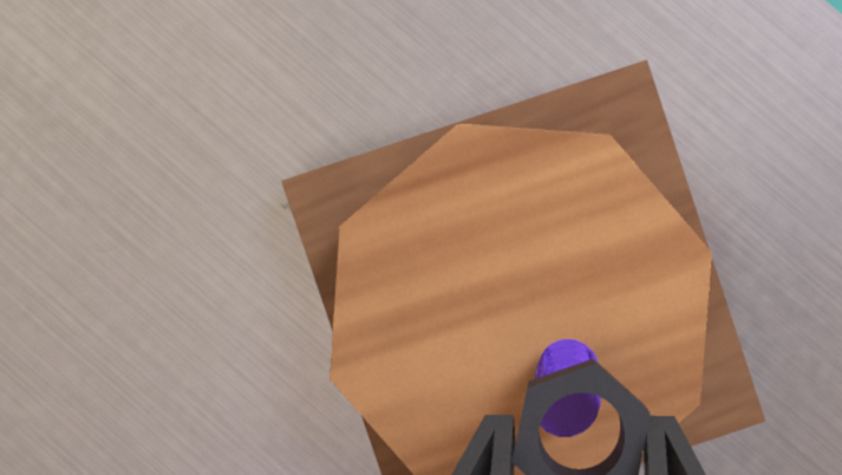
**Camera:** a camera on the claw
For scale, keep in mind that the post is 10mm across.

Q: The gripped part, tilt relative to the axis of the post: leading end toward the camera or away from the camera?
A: Away
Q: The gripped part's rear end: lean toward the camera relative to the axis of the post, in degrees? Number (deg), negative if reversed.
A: 10
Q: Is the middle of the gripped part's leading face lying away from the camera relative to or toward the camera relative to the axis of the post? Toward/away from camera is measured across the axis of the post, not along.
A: Away
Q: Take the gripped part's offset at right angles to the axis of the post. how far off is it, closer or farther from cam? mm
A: farther, 1.5 mm
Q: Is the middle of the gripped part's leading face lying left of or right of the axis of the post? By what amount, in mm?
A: Right, 2.0 mm
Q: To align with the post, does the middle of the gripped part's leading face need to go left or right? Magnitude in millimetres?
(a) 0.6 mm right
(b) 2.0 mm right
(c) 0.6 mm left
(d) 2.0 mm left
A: d
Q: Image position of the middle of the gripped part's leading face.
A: [579, 426]
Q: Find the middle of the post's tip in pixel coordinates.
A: [565, 403]
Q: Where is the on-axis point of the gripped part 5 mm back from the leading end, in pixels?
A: [580, 432]
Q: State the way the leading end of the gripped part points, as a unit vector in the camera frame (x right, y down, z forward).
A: [-0.05, 0.15, 0.99]
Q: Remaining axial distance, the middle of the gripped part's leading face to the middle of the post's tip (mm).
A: 5.0 mm
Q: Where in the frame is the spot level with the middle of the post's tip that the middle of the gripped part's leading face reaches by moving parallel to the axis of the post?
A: [579, 414]
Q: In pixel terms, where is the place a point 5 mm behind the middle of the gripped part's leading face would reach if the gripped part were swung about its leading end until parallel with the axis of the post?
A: [579, 439]
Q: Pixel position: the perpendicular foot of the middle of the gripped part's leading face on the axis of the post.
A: [565, 415]
